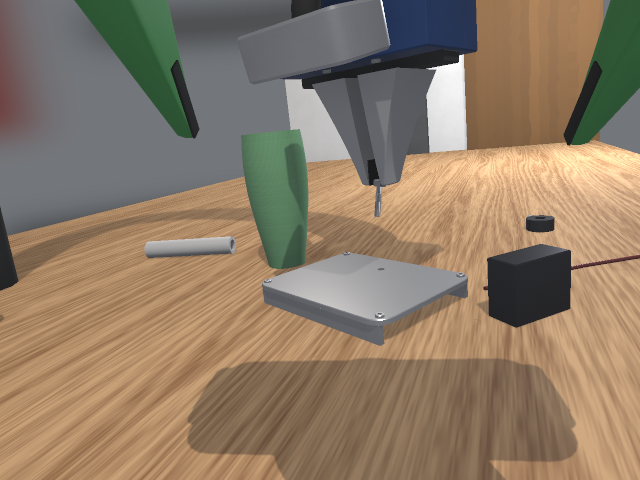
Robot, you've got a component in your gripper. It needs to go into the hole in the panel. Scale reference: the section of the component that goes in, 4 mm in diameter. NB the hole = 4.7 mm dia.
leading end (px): (377, 216)
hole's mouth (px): (380, 269)
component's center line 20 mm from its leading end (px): (379, 184)
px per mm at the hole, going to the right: 1.6
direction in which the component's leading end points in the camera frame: [-0.05, 0.96, 0.28]
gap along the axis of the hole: 34 mm
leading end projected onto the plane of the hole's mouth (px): (381, 268)

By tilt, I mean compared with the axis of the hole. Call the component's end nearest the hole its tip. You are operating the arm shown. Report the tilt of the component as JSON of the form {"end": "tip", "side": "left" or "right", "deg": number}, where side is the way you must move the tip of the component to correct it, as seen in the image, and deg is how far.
{"end": "tip", "side": "right", "deg": 9}

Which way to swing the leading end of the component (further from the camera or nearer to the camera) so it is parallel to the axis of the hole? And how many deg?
nearer, 3°
